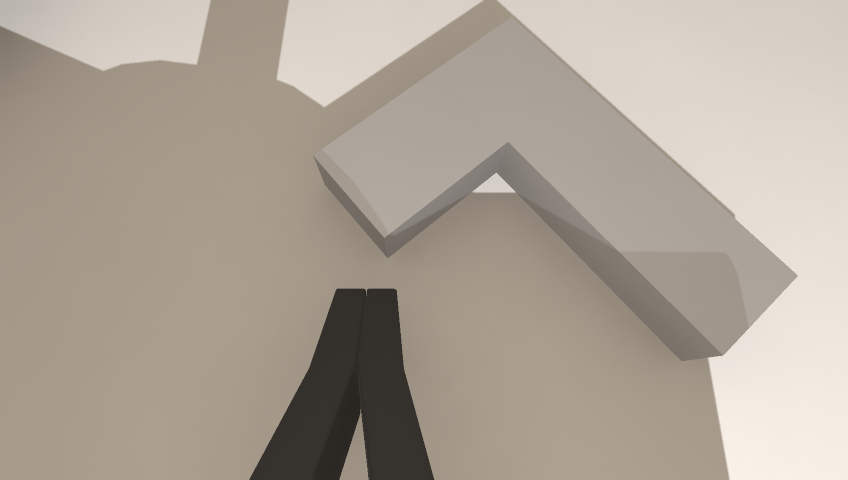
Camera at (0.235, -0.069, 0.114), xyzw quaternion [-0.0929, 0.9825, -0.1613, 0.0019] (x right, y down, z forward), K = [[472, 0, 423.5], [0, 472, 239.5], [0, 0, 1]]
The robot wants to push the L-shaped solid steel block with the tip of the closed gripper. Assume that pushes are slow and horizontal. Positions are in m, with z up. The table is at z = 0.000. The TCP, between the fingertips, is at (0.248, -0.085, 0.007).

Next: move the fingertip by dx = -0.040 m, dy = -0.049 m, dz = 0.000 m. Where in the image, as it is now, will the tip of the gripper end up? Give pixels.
(561, 157)

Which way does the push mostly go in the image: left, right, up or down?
right

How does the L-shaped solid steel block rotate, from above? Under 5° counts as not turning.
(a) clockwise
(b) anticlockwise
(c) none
c

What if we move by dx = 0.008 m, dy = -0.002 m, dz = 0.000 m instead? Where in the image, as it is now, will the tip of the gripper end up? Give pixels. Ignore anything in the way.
(336, 298)

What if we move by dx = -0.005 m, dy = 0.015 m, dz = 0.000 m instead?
(375, 387)

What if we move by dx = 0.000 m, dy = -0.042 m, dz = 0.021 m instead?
(401, 107)
